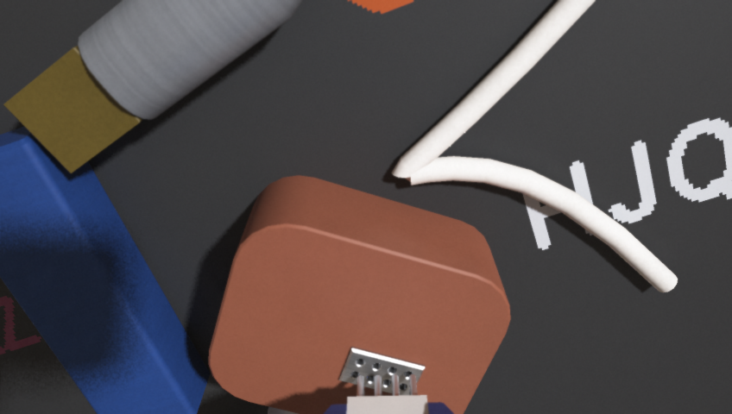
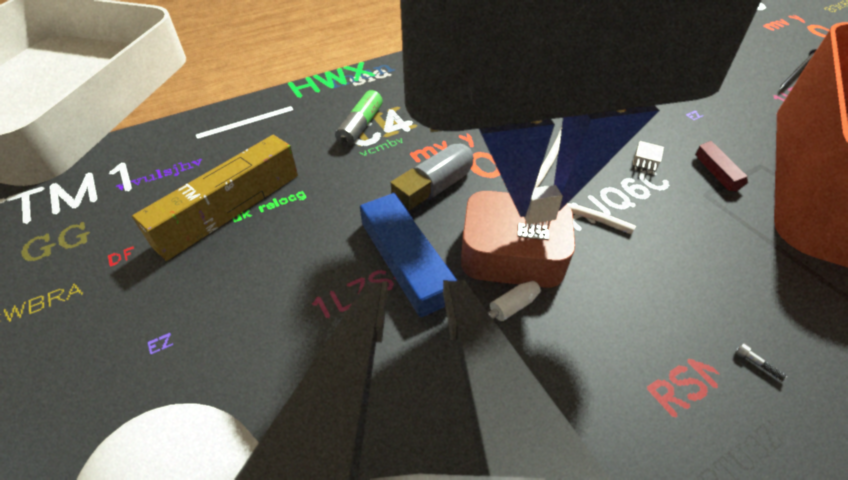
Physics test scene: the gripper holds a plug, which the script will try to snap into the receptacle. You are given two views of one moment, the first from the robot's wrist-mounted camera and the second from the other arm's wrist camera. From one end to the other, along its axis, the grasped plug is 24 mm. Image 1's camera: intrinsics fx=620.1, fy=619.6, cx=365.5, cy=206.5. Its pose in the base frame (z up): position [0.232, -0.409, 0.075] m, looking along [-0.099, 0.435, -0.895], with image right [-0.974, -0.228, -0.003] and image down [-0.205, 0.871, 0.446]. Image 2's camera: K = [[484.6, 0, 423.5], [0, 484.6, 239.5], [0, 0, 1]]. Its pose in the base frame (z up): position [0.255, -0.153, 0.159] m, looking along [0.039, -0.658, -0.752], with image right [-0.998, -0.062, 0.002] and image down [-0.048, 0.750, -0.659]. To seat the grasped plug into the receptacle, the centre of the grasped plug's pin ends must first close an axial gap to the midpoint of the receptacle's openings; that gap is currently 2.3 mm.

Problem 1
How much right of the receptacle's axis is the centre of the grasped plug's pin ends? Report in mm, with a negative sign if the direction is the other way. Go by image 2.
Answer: 1

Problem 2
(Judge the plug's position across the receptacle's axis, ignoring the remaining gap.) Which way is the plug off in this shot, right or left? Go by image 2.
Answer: It's off to the right.

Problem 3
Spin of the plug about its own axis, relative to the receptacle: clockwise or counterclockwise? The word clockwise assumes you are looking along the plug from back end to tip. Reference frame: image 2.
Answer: Counterclockwise

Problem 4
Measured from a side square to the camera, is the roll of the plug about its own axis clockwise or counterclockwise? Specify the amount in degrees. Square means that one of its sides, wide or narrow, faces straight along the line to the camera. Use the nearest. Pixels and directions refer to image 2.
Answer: Counterclockwise, 29°

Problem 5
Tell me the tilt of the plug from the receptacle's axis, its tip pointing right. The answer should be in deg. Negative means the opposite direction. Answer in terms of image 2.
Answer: 1

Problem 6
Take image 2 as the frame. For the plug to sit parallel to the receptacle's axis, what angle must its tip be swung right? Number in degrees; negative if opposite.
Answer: -1

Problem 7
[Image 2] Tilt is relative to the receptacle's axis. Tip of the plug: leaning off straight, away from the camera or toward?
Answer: Toward
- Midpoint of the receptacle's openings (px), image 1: x=381, y=375
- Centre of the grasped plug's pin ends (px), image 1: x=386, y=384
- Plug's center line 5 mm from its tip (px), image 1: x=387, y=401
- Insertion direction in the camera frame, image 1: [0.00, -0.45, 0.90]
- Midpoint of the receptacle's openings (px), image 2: x=533, y=230
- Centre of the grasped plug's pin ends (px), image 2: x=536, y=228
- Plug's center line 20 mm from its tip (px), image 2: x=542, y=198
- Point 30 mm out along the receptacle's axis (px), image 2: x=544, y=187
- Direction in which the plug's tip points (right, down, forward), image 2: [0.01, 0.69, 0.73]
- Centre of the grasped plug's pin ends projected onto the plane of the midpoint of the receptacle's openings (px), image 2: x=535, y=231
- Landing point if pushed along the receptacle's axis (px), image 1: x=386, y=376
